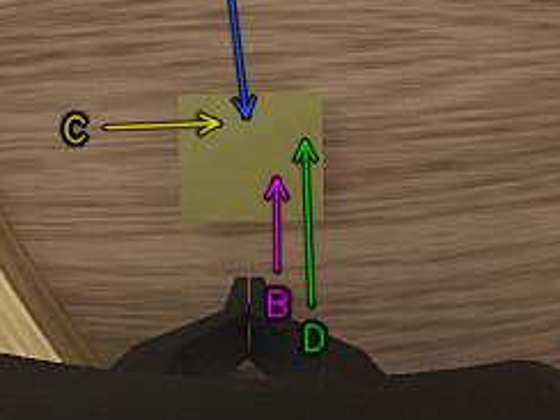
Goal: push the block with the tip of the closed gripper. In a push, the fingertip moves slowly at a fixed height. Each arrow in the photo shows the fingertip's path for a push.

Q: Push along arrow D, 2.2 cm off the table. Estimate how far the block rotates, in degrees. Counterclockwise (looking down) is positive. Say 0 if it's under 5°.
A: 46
